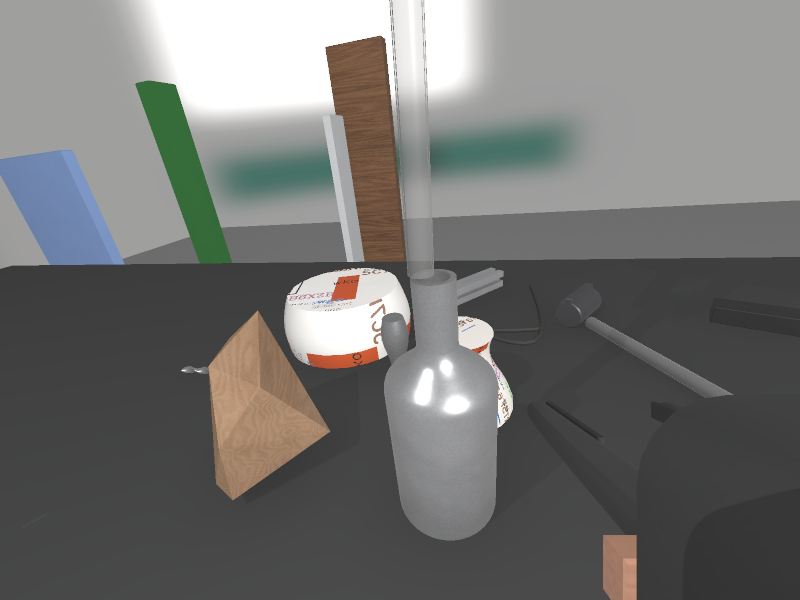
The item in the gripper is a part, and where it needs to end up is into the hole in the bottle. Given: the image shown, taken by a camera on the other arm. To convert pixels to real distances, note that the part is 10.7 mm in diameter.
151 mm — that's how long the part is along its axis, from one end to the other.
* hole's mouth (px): (433, 276)
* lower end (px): (420, 274)
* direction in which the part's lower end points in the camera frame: [0.07, 0.92, 0.38]
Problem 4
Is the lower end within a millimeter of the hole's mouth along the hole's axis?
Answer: yes
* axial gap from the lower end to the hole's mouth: 0.4 mm
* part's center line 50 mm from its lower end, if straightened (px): (410, 138)
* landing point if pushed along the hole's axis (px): (421, 275)
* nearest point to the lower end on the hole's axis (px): (432, 275)
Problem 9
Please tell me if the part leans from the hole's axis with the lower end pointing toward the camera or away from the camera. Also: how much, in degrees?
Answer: toward, 2.4°
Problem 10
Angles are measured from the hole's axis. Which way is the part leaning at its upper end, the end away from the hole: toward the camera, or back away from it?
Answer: Back away from it
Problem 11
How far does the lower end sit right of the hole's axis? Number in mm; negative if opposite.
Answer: -4.8
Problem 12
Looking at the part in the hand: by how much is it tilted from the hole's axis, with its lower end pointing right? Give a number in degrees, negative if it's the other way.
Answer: -1.5
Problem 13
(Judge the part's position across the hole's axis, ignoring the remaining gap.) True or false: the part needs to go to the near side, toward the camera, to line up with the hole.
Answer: True
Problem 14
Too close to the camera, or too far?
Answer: Too far.
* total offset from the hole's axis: 5.3 mm
